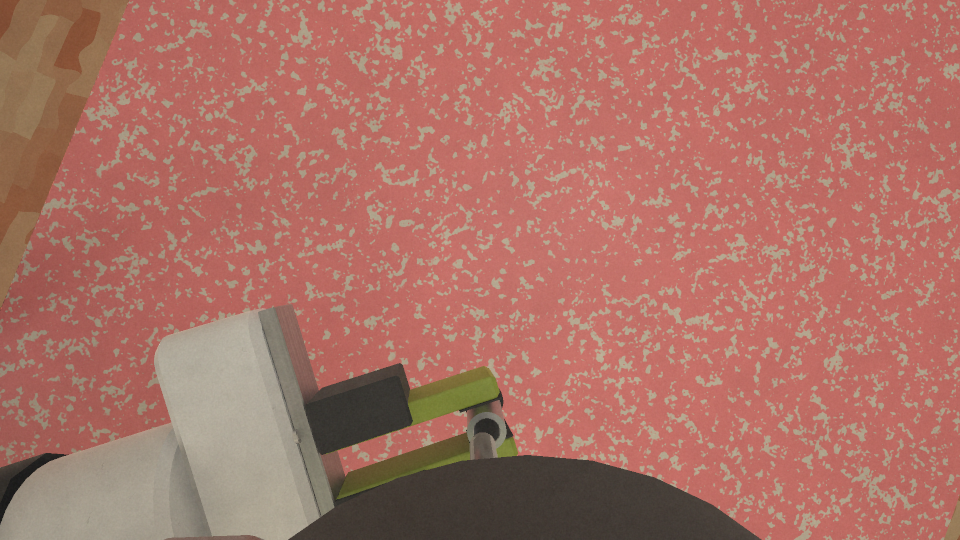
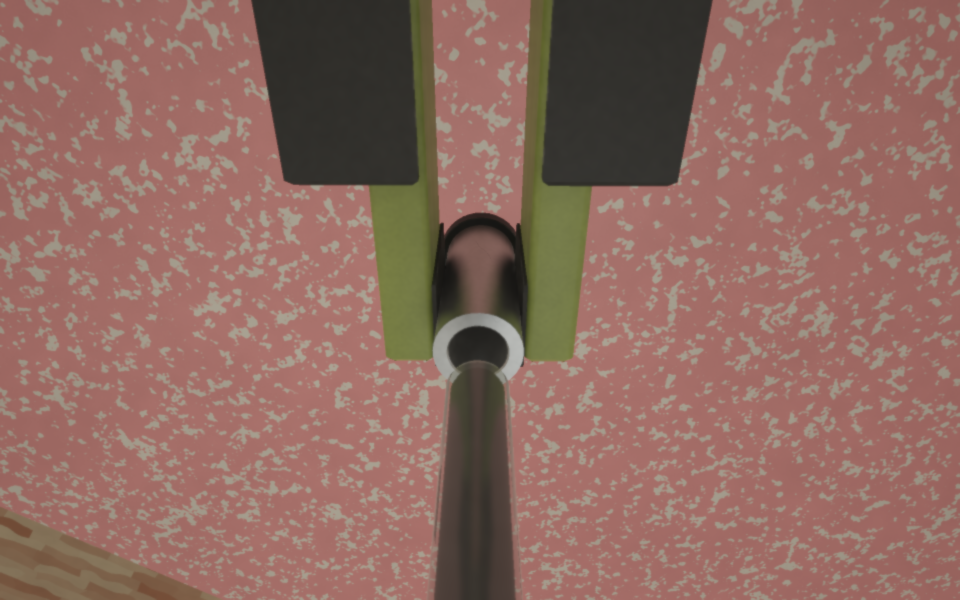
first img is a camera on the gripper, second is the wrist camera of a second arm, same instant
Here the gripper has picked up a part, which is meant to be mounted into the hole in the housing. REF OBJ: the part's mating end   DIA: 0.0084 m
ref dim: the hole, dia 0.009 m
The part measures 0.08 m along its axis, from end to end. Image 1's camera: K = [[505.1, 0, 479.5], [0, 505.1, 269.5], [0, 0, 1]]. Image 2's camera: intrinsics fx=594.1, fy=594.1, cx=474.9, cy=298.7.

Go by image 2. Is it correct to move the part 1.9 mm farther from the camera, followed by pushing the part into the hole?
Yes. It's already straight, so go ahead.
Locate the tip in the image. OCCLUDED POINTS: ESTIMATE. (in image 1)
x=482, y=444
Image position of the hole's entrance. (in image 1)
x=486, y=431
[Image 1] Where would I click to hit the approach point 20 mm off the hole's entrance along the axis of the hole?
x=489, y=453
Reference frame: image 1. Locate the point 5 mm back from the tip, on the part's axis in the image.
x=482, y=449
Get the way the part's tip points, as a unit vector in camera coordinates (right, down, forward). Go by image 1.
[-0.03, -0.01, 1.00]
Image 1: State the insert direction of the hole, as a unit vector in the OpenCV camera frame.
[-0.02, -0.02, 1.00]
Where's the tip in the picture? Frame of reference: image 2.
x=477, y=384
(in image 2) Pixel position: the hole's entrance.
x=478, y=352
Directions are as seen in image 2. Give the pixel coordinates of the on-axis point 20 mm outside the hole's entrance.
x=475, y=443
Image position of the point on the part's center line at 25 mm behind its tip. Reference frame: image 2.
x=475, y=540
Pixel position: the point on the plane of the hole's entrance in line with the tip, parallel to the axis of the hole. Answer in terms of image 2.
x=478, y=342
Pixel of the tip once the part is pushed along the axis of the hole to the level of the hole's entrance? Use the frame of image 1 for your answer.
x=481, y=433
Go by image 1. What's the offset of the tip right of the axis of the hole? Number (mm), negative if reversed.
-1.9
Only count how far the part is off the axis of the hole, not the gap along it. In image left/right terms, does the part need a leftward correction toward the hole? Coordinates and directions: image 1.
No
